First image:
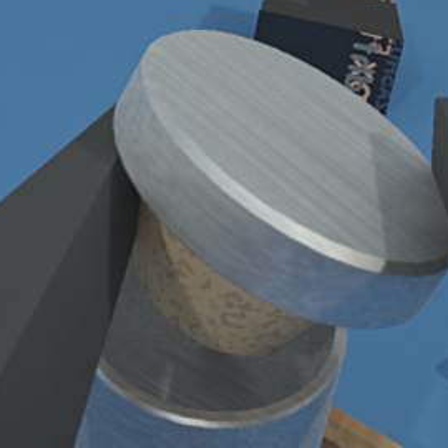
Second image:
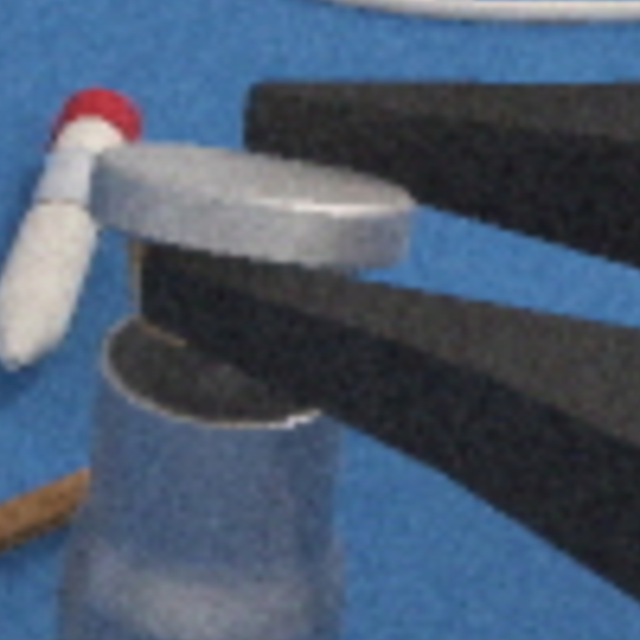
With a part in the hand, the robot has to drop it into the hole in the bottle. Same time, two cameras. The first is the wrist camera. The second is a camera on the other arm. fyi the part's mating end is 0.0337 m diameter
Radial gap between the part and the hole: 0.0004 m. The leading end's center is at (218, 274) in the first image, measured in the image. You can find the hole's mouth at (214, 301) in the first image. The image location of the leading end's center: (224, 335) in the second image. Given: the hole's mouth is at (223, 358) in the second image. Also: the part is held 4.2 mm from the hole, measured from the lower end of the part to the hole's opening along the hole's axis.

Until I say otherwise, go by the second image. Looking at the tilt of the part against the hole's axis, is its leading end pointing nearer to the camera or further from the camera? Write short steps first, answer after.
If it were straight, the part would be seen about 60° from end-on
It's seen about 78° from end-on
Its upper end leans 78 - 60 = 18° further from the camera, so its leading end points nearer to the camera
Answer: Nearer
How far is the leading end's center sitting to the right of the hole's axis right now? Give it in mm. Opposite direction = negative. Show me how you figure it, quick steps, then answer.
Leading end at (224, 335), hole at (223, 358)
Gap along the axis ≈ 4.2 mm
Pushed straight in, it lands at (221, 358)
Its miss has a component of 2.2 px to the left
Scale that way ≈ 6.75 px/mm
Offset = 2.2 / 6.75 = 0.3 mm
Answer: -0.3
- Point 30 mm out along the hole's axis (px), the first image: (254, 108)
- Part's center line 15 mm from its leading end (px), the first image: (271, 189)
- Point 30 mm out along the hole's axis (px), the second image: (242, 183)
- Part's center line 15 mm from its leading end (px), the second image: (241, 239)
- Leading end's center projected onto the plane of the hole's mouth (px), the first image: (213, 300)
